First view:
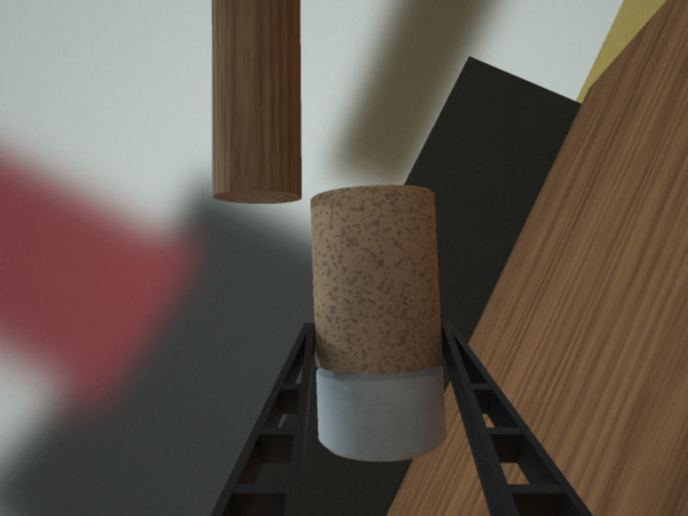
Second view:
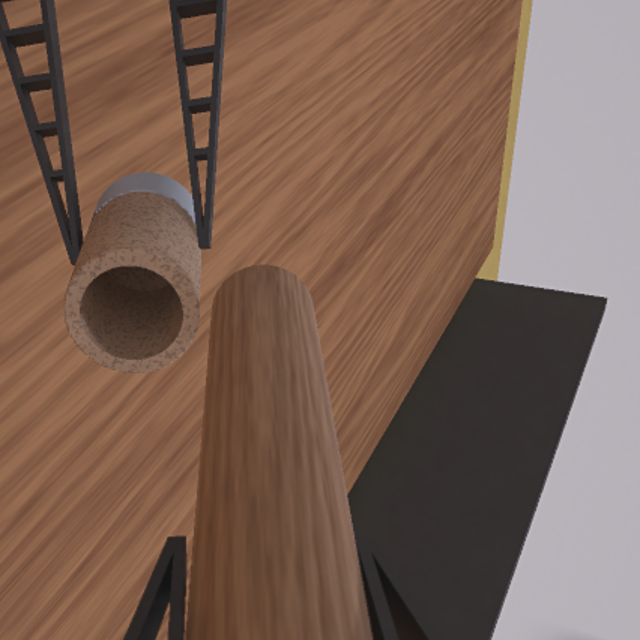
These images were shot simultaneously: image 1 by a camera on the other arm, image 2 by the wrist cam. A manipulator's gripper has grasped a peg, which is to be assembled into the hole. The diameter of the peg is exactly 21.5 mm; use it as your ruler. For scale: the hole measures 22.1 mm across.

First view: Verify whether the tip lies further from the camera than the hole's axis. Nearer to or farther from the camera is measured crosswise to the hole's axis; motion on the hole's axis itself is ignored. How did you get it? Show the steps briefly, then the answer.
The first view: tip at (257, 197), hole at (371, 197)
The second view: tip at (262, 312), hole at (131, 314)
Let g be the gap along the axis, d the offset away from the first view's camera, and s the offset to the right in the first view
s ≈ -27.4 mm
In the first view it looks 1.3 mm out along the axis: 0.98 g - 0.18 d - 0.02 s = 1.3
In the second view it looks -5.5 mm out along the axis: 0.43 g + 0.82 d + 0.37 s = -5.5
Solving: g = 1.6 mm, d = 4.8 mm
Answer: Yes
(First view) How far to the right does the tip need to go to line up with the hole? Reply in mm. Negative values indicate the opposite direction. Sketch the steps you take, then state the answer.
Tip at (257, 197), hole at (371, 197)
Gap along the axis ≈ 1.5 mm
Pushed straight in, it lands at (257, 204)
Its miss has a component of 114.1 px to the left
Scale that way ≈ 4.17 px/mm
Offset = 114.1 / 4.17 = 27.4 mm
Answer: 27.4
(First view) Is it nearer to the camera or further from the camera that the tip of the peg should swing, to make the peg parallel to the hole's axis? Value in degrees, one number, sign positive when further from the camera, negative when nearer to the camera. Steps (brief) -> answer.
Tip at (257, 197)
30 mm back along its center line: (257, 76)
If it were straight, that would be at (254, 77)
The difference has a component of 1.7 px nearer to the camera
At about 1.82 px/mm, that's 1.7 / 1.82 = 0.9 mm
Its rear end leans asin(0.9 / 30) = 2° that way, so its tip points further from the camera
Answer: -2
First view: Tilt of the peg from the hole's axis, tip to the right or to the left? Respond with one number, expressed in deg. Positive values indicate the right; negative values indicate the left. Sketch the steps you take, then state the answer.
Tip at (257, 197)
30 mm back along its center line: (257, 76)
If it were straight, that would be at (254, 77)
The difference has a component of 3.3 px to the right
At about 4.09 px/mm, that's 3.3 / 4.09 = 0.8 mm
Its rear end leans asin(0.8 / 30) = 2° that way, so its tip points to the left
Answer: -2
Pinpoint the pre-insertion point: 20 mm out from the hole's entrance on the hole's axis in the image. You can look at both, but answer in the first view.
(368, 114)
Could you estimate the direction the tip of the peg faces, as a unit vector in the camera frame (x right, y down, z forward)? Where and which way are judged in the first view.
[0.01, 1.00, -0.03]
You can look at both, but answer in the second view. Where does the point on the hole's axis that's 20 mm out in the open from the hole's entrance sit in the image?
(123, 358)
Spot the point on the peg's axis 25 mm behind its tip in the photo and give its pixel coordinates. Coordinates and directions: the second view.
(264, 367)
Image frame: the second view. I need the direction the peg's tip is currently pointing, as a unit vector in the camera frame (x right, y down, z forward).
[0.04, -0.51, 0.86]
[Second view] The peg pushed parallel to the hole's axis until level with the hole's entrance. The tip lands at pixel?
(261, 309)
